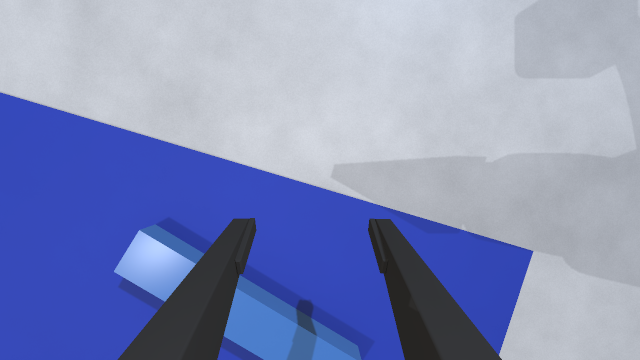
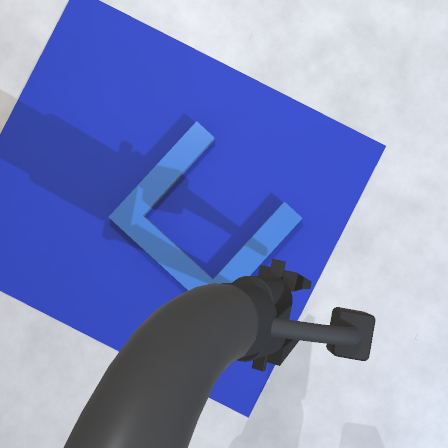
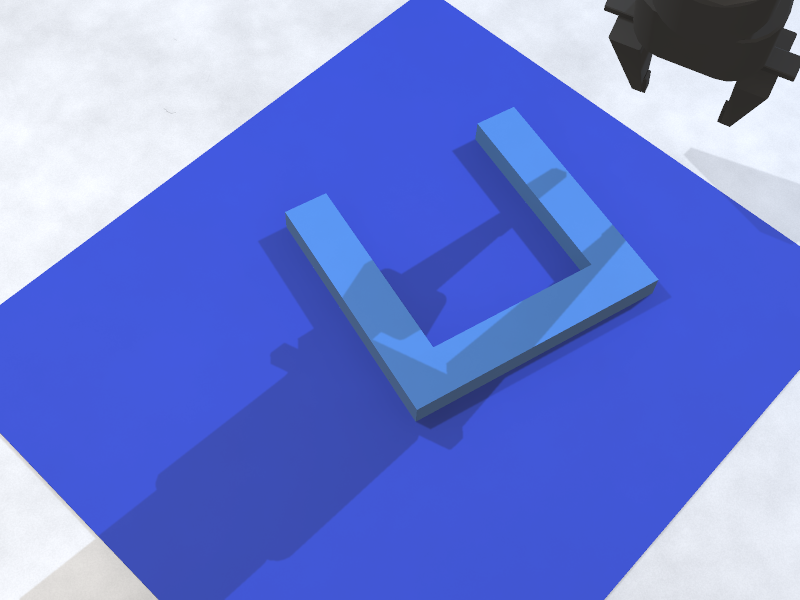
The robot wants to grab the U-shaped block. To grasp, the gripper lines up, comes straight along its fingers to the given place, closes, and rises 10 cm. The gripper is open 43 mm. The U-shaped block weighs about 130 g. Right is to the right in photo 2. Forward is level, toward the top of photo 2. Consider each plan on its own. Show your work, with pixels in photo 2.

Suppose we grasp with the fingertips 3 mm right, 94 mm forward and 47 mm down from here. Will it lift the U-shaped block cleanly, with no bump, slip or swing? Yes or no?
Open fingertips: (296, 236) and (303, 198)
Their height above the table: 10 mm
Way in: clear.
The fingers overlap it by 6 mm from their tips.
They meet a corner or a slope.
That's too steep for friction to hold.
Answer: No

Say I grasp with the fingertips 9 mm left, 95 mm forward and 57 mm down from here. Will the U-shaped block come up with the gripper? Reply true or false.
Open fingertips: (284, 235) and (291, 197)
Their height above the table: 1 mm
Way in: a finger hits the U-shaped block at (277, 234).
Answer: false
